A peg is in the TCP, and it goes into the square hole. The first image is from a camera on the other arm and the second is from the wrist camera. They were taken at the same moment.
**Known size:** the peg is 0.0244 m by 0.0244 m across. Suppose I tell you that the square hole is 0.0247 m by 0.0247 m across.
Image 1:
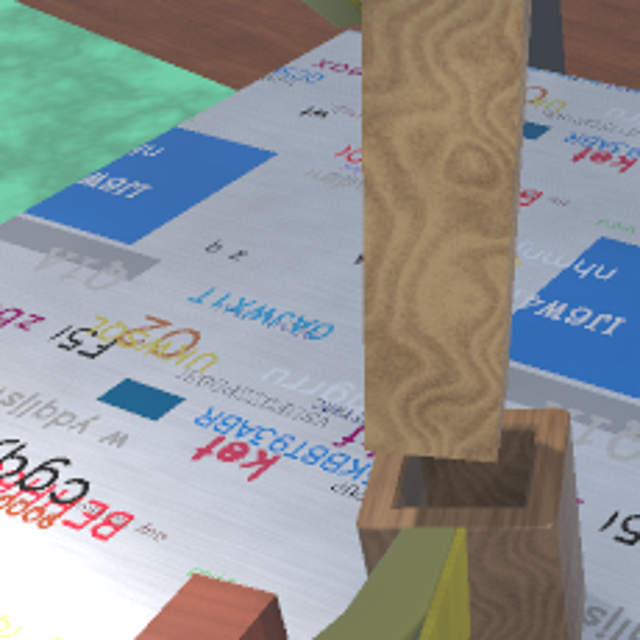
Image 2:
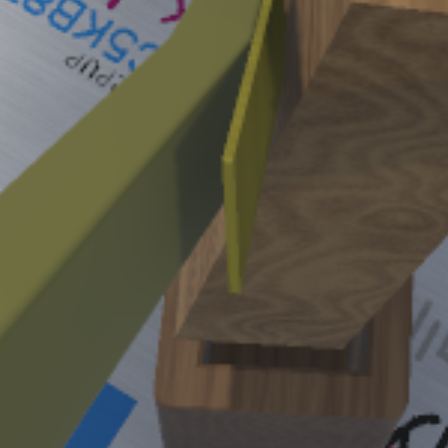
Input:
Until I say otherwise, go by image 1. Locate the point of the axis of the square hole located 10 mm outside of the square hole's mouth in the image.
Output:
(461, 424)

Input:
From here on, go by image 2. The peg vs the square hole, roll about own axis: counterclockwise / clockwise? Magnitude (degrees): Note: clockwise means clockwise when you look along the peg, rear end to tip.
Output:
1° counterclockwise

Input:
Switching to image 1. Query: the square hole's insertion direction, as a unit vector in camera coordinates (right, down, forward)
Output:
[0.02, 0.79, 0.62]

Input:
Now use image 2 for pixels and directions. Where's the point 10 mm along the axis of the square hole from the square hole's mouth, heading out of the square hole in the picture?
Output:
(293, 267)

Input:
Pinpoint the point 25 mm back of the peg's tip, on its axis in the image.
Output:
(296, 208)

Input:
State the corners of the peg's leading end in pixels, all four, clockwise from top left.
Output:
(188, 174), (347, 188), (342, 349), (174, 338)

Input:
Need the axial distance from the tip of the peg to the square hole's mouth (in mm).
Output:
11

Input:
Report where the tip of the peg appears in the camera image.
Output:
(264, 260)

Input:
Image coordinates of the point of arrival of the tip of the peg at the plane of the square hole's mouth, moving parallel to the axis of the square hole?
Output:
(262, 280)

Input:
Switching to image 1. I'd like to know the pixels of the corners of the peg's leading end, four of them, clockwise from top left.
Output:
(384, 376), (507, 388), (496, 462), (364, 450)

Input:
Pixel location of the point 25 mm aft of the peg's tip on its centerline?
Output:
(441, 308)

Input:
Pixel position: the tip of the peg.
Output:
(438, 418)

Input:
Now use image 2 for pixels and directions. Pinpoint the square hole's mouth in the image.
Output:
(290, 284)

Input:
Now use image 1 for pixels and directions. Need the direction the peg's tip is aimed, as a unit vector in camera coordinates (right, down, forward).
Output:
[-0.13, 0.79, 0.60]

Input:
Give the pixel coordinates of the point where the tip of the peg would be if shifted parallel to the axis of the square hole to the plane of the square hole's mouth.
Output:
(445, 463)

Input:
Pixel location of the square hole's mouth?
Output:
(467, 465)

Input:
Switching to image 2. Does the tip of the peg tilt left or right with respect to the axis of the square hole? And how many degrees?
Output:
8° left

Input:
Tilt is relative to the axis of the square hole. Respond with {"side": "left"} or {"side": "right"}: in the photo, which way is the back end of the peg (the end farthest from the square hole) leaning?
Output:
{"side": "right"}

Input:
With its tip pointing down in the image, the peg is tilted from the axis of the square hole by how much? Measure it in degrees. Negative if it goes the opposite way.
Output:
1

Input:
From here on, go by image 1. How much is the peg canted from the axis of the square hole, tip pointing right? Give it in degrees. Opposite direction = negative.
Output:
-8

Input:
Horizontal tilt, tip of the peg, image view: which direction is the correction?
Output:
Right
